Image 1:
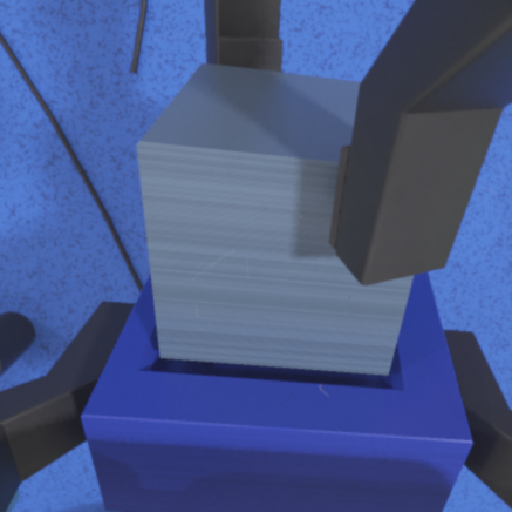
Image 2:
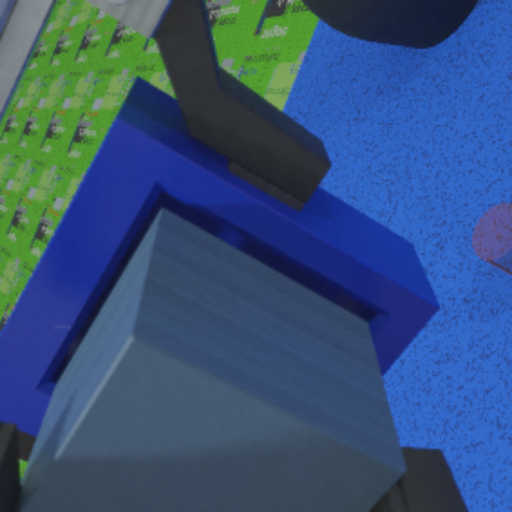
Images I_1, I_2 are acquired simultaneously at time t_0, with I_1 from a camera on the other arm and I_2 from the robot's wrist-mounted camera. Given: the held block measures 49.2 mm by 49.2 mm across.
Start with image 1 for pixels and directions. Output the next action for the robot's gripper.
It's lined up and straight, so guide it straight in.
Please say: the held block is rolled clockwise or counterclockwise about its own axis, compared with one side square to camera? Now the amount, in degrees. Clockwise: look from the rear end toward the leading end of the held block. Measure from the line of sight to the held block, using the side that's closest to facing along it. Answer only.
1° clockwise
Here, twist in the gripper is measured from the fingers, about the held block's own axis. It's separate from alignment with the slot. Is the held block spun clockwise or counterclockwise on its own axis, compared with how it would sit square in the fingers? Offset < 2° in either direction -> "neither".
Clockwise
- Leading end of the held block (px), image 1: (284, 296)
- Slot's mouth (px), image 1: (283, 296)
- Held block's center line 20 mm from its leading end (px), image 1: (289, 230)
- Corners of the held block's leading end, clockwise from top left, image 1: (206, 236), (372, 251), (387, 376), (160, 359)
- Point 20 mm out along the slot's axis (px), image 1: (287, 229)
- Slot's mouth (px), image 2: (210, 352)
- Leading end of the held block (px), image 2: (209, 353)
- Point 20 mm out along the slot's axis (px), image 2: (207, 407)
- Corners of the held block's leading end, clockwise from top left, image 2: (162, 206), (367, 320), (246, 473), (55, 385)
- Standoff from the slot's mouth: 0 mm
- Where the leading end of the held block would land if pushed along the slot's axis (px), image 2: (209, 353)
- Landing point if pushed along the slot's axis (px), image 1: (284, 297)
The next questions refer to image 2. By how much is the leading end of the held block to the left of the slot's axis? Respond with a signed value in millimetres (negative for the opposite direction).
0
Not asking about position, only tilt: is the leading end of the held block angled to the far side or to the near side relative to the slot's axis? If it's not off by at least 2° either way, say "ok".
ok
